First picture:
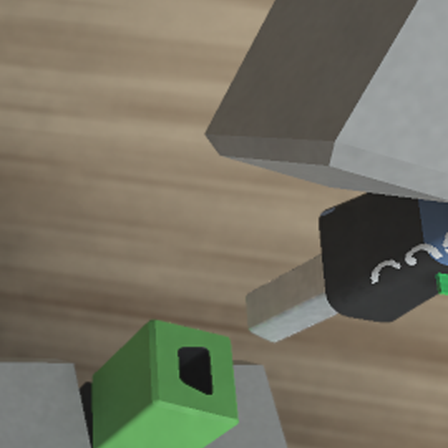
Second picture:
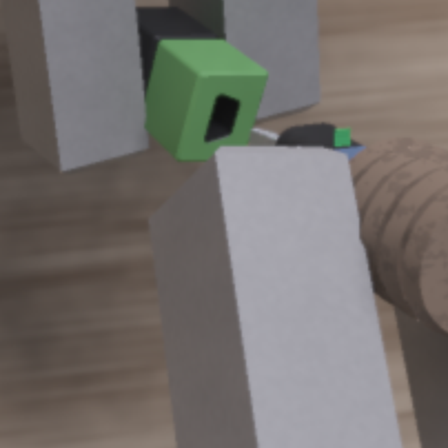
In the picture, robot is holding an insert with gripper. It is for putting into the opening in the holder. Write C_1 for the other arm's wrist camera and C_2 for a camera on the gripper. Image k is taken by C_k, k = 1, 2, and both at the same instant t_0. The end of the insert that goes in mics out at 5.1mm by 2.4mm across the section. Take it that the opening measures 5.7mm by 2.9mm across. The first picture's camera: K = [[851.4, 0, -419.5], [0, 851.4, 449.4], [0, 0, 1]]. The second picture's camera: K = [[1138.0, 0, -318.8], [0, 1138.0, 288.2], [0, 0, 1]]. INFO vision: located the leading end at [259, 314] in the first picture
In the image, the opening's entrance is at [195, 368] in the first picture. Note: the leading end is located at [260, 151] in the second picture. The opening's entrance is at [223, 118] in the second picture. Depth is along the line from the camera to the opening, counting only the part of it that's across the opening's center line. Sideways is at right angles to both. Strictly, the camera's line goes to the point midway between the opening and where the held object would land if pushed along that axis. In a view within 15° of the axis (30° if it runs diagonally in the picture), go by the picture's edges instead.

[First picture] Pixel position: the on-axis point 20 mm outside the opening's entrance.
[372, 221]
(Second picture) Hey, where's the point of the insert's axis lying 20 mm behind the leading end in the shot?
[367, 202]
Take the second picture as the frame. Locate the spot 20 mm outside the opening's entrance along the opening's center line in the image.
[322, 202]
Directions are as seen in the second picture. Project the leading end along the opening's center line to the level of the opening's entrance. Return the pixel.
[222, 118]
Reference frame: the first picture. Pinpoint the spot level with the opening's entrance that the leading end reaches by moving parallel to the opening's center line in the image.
[195, 367]
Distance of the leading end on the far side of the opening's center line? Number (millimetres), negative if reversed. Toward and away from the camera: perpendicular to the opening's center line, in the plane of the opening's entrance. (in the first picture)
+0.1
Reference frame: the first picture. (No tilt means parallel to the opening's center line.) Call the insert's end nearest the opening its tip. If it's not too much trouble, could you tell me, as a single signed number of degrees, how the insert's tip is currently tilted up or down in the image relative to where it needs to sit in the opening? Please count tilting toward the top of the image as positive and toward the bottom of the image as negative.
+11°
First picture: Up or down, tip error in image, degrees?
Up 11°
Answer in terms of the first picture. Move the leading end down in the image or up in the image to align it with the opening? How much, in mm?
0.0 mm
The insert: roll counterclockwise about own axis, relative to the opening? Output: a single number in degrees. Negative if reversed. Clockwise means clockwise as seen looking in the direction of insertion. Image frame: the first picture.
+8
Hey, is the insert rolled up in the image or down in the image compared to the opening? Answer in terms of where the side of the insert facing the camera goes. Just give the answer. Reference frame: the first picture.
down
